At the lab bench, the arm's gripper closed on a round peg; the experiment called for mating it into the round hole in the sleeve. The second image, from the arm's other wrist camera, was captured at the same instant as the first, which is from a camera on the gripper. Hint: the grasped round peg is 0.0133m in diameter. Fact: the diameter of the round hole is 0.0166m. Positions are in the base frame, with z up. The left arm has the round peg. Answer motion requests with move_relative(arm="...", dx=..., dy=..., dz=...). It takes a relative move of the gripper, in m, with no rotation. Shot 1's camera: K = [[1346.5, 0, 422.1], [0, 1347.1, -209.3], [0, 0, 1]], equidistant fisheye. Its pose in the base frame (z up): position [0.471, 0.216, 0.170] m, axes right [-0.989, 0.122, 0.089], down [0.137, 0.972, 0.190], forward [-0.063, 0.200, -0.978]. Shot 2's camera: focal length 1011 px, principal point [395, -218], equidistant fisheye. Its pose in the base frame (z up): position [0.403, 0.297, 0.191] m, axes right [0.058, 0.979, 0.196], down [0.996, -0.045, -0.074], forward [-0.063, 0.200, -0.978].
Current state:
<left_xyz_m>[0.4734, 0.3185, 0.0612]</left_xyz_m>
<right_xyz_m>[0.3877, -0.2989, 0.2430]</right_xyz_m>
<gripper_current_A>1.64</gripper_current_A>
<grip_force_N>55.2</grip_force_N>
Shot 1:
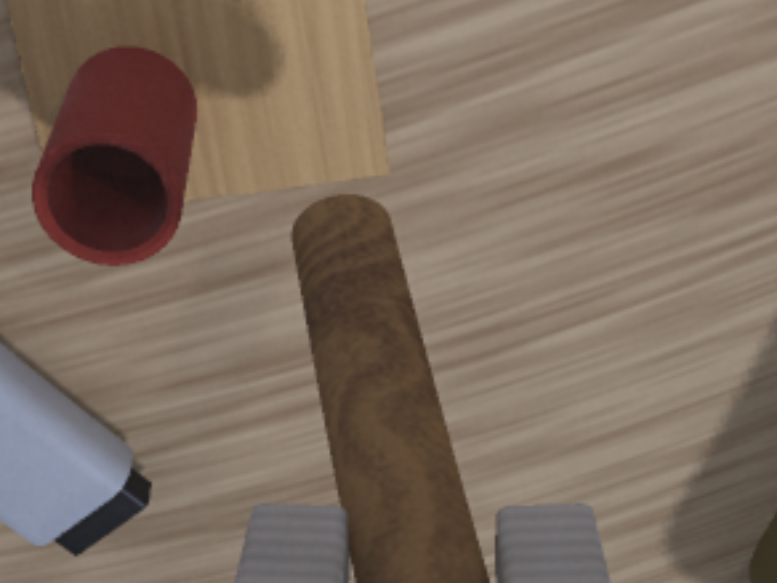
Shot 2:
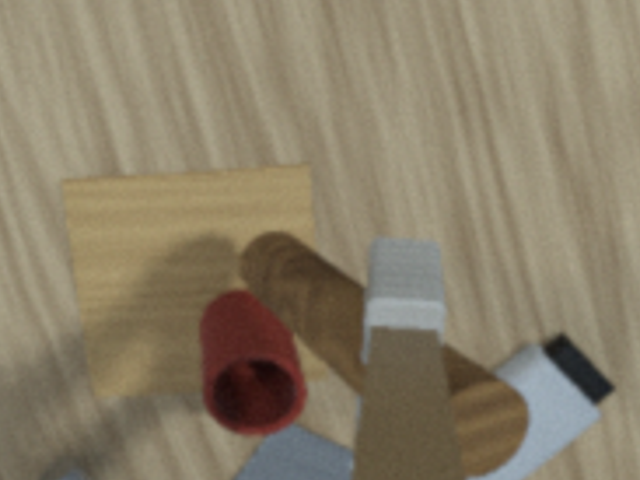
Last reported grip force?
55.2 N
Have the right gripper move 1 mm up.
move_relative(arm="right", dx=0.0000, dy=0.0000, dz=0.0010)
